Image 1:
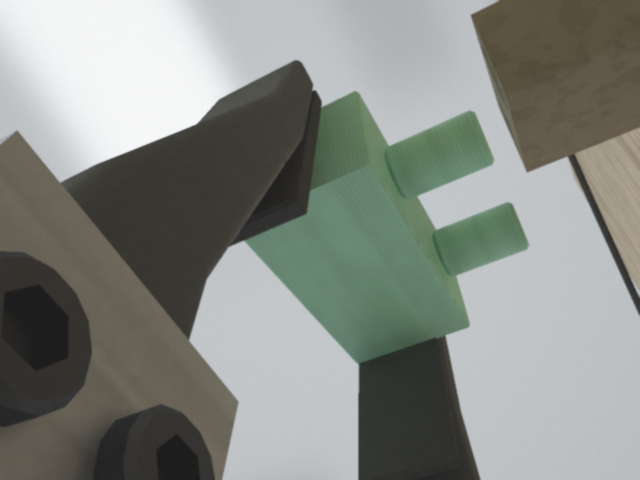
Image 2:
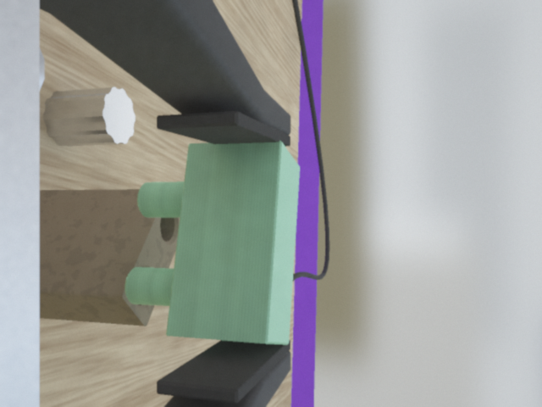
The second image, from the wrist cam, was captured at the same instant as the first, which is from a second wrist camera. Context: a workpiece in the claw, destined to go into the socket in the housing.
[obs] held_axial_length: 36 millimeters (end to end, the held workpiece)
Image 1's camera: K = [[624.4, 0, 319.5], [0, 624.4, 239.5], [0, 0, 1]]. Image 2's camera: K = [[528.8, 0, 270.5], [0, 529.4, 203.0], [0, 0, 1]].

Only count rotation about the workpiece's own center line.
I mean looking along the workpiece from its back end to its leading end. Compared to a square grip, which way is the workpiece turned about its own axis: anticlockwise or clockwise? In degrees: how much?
clockwise, 15°
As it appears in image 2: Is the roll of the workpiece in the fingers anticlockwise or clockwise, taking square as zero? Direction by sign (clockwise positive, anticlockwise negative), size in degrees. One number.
15
